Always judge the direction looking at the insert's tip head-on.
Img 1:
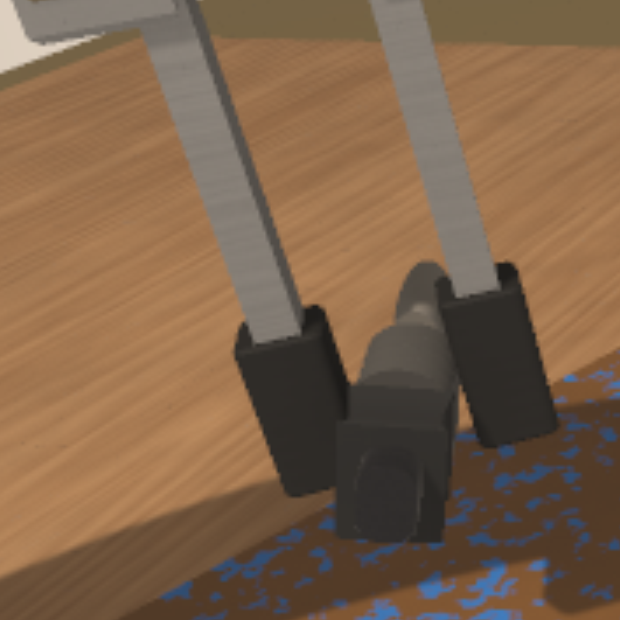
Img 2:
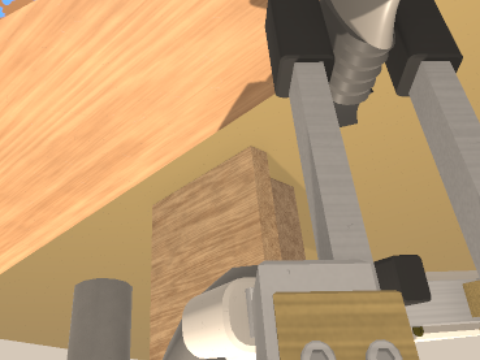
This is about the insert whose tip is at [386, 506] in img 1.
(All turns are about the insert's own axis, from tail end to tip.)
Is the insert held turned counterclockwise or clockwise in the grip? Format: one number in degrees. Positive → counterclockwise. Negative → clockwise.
-17
